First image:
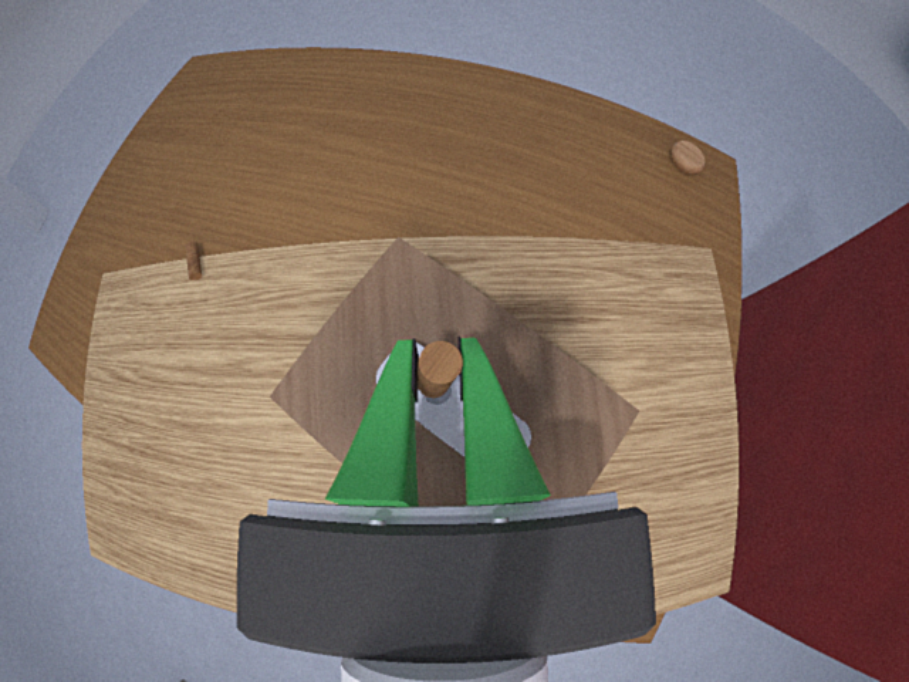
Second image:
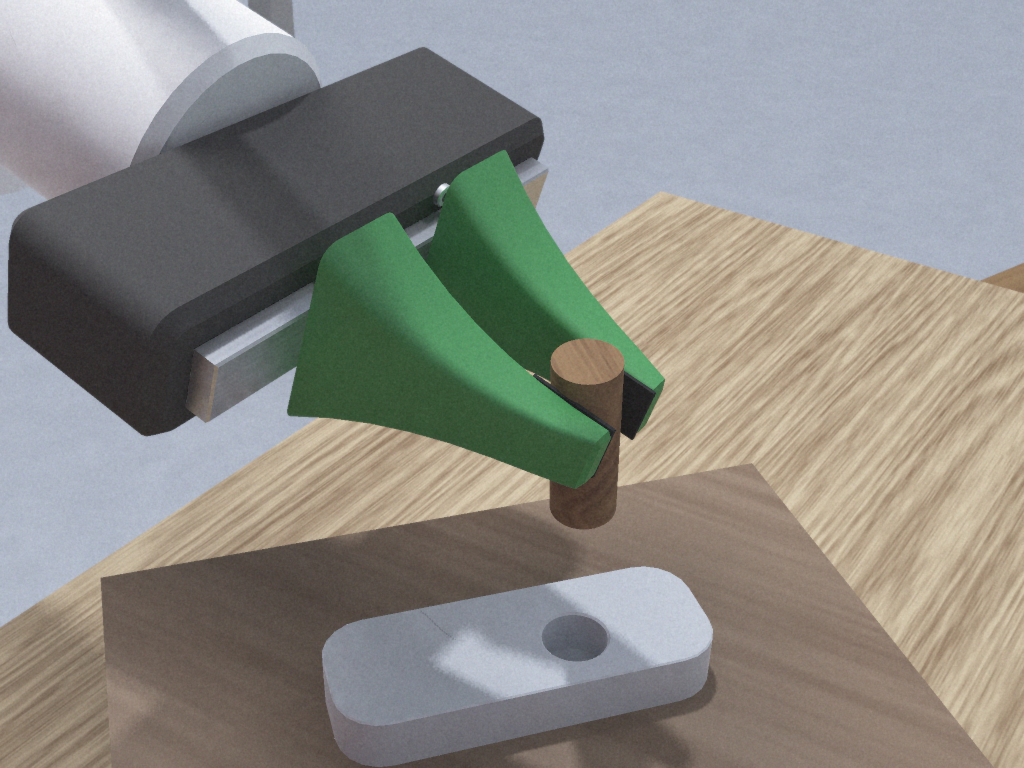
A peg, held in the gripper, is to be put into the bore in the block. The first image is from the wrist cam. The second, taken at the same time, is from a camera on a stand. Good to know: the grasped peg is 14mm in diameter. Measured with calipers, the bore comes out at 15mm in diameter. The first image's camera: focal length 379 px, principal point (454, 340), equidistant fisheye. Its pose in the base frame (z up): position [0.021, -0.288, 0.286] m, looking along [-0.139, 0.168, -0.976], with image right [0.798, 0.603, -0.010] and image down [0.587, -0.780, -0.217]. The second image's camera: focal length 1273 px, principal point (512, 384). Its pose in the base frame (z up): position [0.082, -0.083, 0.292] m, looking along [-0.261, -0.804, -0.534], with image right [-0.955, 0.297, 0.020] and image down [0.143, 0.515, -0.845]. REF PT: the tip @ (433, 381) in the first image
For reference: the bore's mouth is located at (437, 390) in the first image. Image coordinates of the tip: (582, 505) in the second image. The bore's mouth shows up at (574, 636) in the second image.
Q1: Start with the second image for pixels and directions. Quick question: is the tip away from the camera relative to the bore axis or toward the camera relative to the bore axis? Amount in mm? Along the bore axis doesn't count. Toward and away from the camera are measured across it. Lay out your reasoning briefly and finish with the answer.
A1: Tip at (582, 505), bore at (574, 636)
Gap along the axis ≈ 37.4 mm
Pushed straight in, it lands at (574, 637)
Its miss has a component of 1.4 px toward the camera
Scale that way ≈ 3.11 px/mm
Offset = 1.4 / 3.11 = 0.5 mm
=> Toward, 0.5 mm
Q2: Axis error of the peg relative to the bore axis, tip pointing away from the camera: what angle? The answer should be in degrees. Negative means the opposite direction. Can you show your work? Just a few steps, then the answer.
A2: If it were straight, the peg would be seen about 52° from end-on
It's seen about 45° from end-on
Its top leans 52 - 45 = 7° toward the camera, so its tip points away from the camera
=> 7
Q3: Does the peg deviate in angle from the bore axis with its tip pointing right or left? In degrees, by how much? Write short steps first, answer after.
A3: Tip at (582, 505)
30 mm back along its center line: (586, 395)
If it were straight, that would be at (590, 383)
The difference has a component of 3.2 px left
At about 5.13 px/mm, that's 3.2 / 5.13 = 0.6 mm
Its top leans asin(0.6 / 30) = 1° that way, so its tip points right
=> Right, 1°
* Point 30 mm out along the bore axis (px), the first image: (433, 384)
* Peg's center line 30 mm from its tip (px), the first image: (438, 367)
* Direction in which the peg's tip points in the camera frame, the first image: [-0.12, 0.27, 0.96]
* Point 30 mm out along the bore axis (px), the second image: (581, 531)
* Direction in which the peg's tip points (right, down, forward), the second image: [0.01, 0.77, 0.64]
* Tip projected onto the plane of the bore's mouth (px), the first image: (437, 389)
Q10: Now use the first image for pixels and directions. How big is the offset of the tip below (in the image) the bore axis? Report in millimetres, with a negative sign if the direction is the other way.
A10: -0.2
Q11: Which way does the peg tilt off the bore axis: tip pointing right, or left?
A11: Left
